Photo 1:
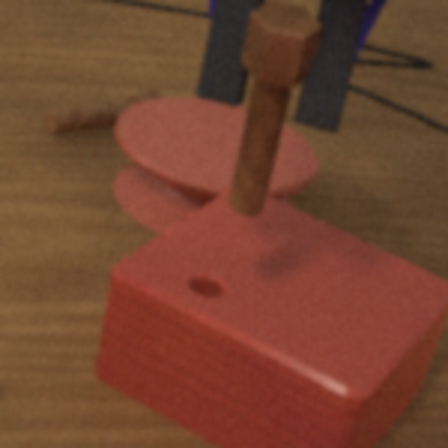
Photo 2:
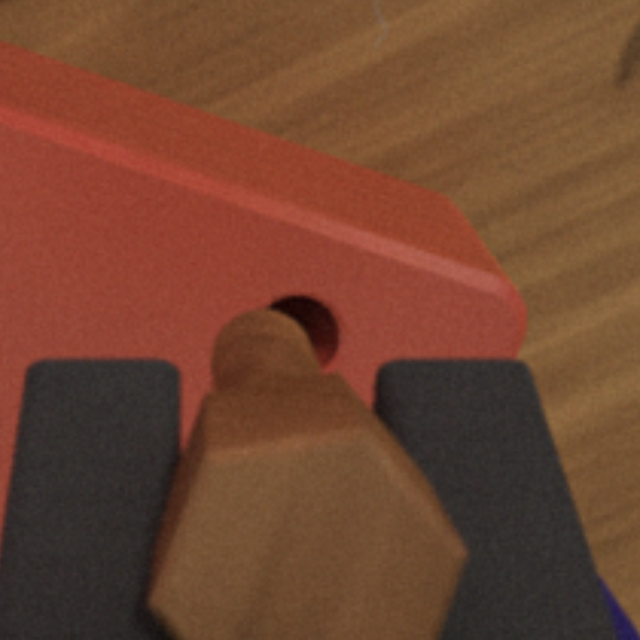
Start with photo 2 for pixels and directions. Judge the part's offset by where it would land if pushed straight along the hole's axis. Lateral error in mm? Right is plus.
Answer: -4 mm
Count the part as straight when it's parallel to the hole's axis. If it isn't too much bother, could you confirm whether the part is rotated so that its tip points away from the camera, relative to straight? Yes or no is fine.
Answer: Yes
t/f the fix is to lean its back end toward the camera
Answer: false
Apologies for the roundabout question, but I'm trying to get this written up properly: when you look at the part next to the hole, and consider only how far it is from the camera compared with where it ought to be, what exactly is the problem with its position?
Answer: It's too close to the camera
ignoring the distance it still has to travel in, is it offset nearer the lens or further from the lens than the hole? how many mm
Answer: nearer the lens, 11 mm
